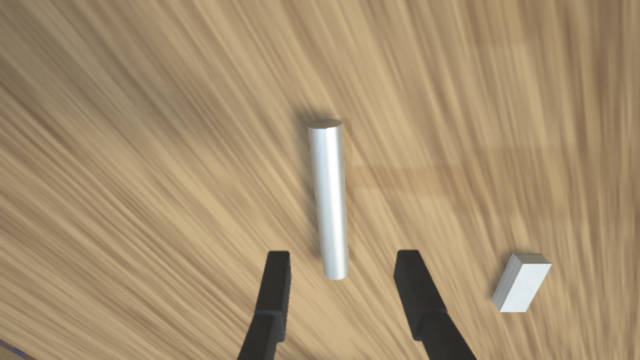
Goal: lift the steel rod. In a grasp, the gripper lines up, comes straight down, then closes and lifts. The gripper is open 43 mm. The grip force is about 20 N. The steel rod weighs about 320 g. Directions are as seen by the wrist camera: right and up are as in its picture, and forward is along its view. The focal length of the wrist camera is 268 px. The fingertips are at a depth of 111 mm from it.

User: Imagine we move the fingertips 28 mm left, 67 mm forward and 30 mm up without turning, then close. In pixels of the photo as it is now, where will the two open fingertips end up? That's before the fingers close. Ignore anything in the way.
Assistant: (259, 186) and (324, 186)

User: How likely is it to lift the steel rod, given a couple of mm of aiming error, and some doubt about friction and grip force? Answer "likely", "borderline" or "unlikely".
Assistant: unlikely
